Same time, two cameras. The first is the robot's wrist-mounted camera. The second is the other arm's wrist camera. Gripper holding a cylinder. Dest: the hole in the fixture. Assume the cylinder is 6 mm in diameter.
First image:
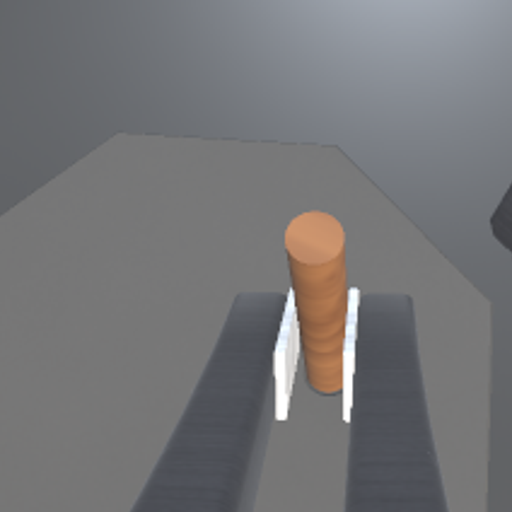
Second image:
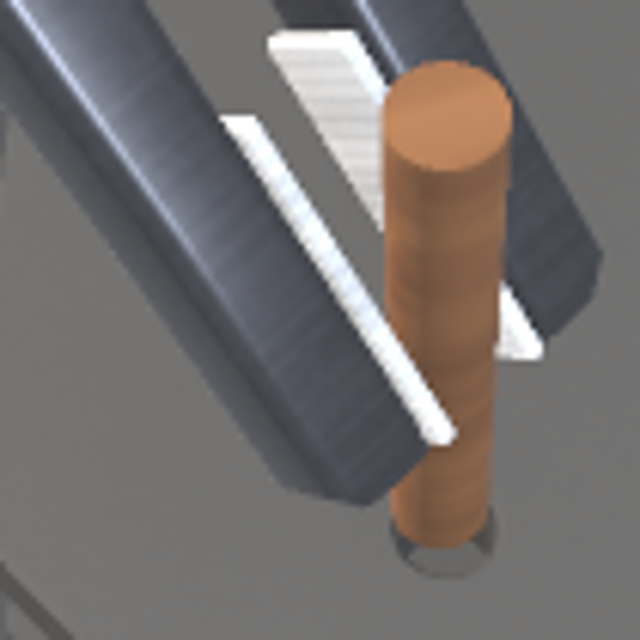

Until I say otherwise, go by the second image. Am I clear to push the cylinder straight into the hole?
No. Shift the cylinder 1 mm right. Then guide it straight in.
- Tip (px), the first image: [328, 370]
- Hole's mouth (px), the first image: [329, 370]
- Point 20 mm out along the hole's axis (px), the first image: [322, 317]
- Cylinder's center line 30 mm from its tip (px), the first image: [318, 277]
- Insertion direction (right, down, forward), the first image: [0.01, 0.54, 0.84]
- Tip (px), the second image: [439, 505]
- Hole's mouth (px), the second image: [448, 527]
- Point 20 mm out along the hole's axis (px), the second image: [447, 359]
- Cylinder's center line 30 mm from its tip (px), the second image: [444, 233]
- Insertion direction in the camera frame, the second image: [0.03, 0.42, 0.91]
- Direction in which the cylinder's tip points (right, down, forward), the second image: [0.02, 0.40, 0.92]
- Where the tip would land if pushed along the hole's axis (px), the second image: [440, 521]
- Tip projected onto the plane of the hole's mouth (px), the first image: [329, 375]
